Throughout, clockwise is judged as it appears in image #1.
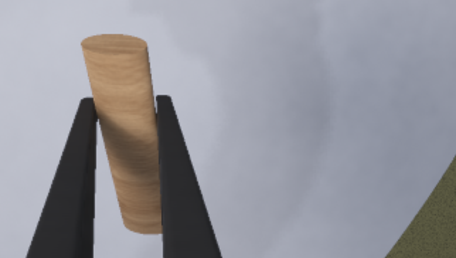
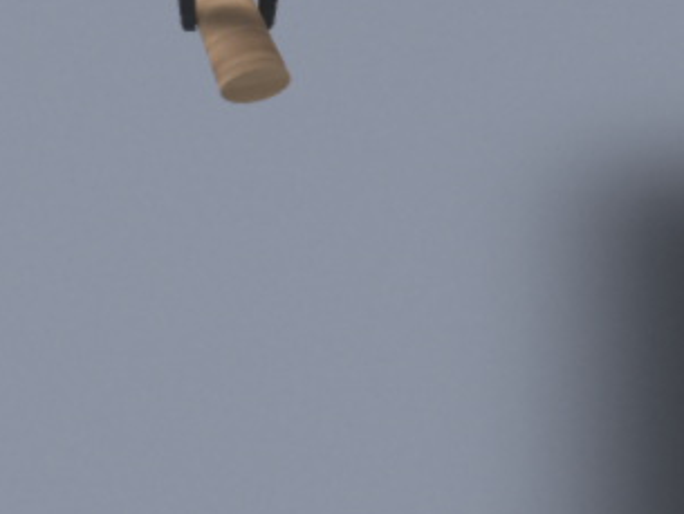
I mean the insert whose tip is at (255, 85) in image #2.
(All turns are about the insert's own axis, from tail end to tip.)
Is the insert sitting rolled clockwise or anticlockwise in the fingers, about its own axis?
Clockwise
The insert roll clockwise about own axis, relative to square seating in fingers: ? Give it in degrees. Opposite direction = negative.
12
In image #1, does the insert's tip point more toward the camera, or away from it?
Away
